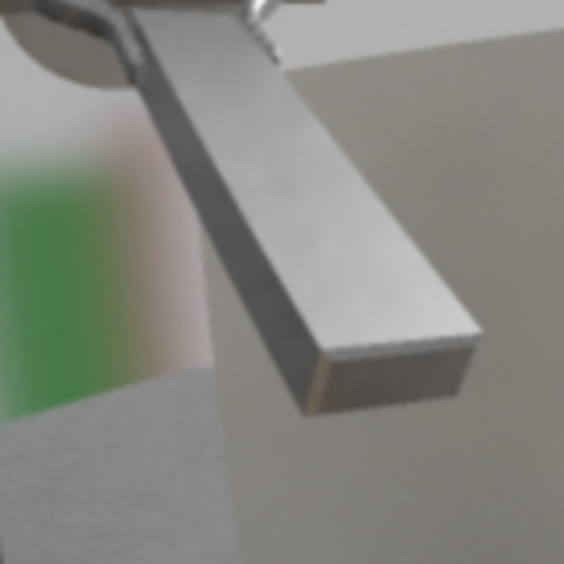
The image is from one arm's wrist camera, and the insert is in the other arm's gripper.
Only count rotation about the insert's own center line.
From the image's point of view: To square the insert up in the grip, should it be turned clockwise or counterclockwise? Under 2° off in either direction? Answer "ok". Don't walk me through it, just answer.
Counterclockwise
